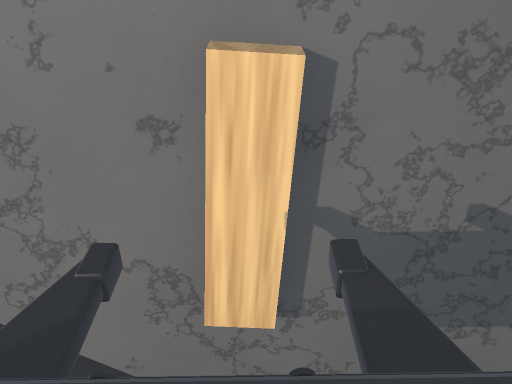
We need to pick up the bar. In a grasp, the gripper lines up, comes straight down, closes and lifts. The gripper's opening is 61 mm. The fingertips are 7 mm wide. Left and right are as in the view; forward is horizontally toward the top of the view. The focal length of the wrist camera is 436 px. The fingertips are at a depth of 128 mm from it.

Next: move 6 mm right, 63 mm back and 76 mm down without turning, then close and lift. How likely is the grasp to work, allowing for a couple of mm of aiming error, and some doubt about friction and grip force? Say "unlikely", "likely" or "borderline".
likely

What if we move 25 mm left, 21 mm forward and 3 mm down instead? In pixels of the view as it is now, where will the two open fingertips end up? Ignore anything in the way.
(22, 186) and (242, 182)

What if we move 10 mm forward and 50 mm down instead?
(151, 153) and (311, 151)

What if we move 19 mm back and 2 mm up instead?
(129, 307) and (324, 304)
